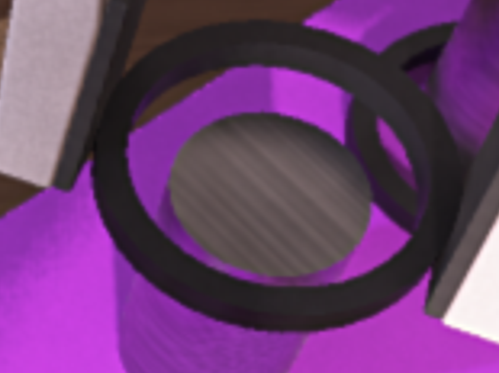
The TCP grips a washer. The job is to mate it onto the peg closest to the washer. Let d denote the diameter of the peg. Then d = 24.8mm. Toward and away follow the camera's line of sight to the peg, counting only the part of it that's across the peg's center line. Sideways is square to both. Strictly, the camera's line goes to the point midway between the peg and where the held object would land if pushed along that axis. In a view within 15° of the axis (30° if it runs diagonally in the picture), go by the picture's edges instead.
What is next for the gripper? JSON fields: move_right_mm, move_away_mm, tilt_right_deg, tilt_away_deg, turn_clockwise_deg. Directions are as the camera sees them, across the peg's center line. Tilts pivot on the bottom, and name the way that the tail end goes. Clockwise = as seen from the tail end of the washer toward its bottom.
{"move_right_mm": 0.7, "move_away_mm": 2.2, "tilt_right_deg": 0, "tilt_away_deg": 0, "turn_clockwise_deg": 0}
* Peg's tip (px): (270, 192)
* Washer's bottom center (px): (268, 181)
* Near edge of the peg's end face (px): (237, 268)

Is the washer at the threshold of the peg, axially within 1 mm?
No
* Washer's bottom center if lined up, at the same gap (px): (279, 170)
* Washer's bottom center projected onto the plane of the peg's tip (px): (258, 203)
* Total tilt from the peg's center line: 0 degrees
